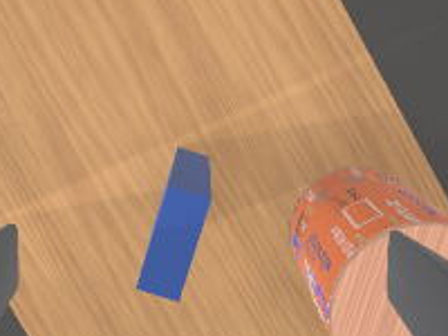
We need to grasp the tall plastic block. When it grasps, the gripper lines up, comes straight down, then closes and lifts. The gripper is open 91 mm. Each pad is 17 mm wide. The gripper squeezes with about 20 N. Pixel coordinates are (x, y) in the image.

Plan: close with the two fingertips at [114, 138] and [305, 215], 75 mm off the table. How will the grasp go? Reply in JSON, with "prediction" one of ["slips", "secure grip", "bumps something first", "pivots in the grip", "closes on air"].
{"prediction": "secure grip"}
